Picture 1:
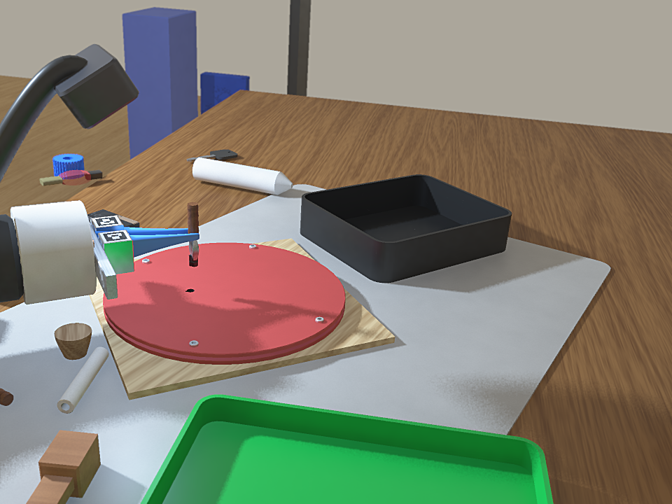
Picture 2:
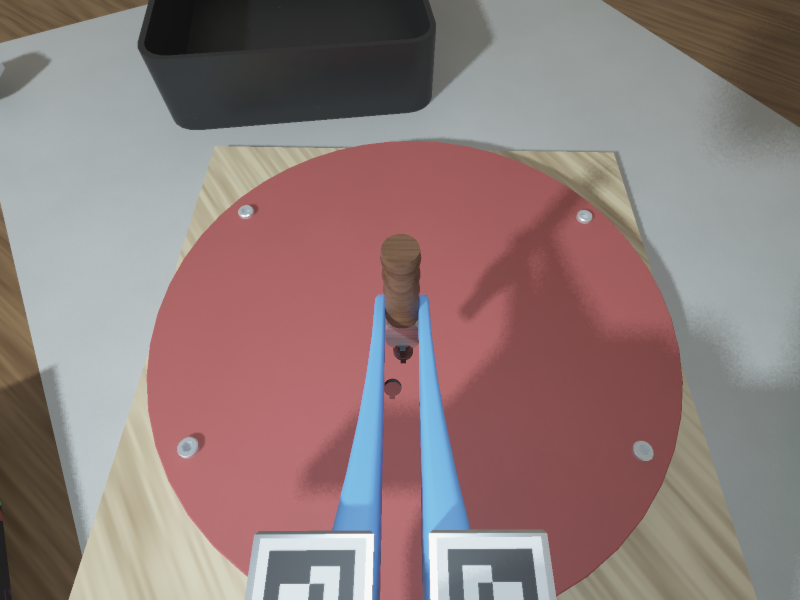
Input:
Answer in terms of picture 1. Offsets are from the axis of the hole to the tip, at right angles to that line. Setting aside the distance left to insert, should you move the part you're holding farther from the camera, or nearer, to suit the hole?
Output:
Farther

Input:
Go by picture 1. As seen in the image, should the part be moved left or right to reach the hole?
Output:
Left

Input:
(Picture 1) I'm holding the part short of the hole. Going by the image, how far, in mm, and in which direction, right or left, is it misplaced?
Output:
2.8 mm, right

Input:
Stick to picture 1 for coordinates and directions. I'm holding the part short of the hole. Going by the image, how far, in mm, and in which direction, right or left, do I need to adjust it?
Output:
2.8 mm, left
